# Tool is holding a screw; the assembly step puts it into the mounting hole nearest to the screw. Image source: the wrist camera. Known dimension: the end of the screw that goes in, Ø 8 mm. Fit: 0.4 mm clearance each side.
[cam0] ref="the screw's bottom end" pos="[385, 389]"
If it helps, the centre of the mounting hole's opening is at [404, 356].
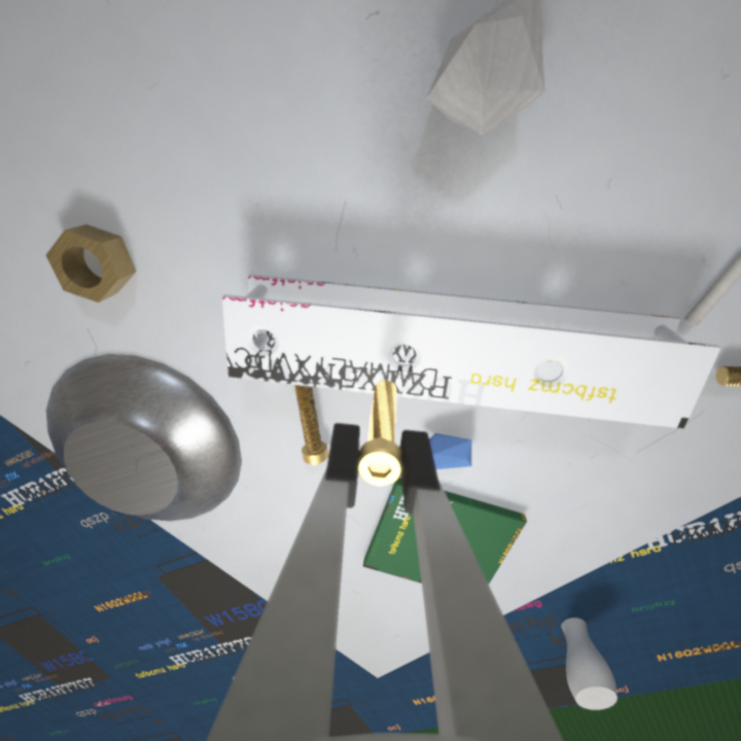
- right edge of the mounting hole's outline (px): [416, 358]
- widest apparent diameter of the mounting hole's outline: 24 px
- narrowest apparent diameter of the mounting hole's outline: 22 px
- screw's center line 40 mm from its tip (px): [380, 457]
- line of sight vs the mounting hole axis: 25°
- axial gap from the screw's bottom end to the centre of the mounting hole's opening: 0.010 m
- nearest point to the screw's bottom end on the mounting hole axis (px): [403, 369]
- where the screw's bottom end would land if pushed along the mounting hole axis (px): [387, 376]

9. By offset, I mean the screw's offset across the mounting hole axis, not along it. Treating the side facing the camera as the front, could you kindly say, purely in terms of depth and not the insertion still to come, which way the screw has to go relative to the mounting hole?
Toward the front

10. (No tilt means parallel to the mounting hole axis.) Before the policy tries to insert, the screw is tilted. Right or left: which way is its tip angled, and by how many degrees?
Left, 2 degrees

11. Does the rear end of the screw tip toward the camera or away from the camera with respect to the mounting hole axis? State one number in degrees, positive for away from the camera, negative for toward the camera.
-1
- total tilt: 2°
